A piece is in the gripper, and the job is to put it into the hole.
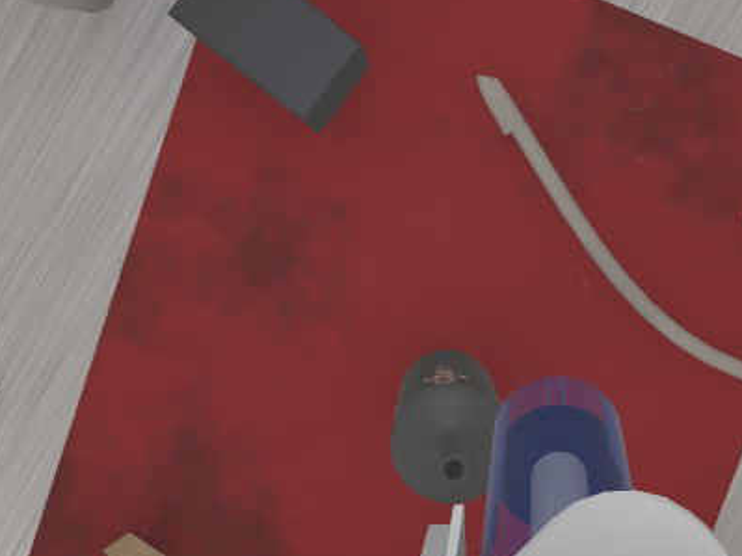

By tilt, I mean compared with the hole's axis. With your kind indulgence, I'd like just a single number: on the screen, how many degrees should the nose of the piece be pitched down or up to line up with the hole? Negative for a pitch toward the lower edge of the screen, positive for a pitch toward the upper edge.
-13°
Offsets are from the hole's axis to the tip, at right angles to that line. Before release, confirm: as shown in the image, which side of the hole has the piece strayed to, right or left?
Right
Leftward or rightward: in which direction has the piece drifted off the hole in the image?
Rightward
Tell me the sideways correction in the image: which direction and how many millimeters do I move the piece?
Left, 19.6 mm
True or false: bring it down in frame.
True
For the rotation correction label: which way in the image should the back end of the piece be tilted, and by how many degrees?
Right, 6°
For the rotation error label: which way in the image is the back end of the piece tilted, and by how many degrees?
Left, 6°
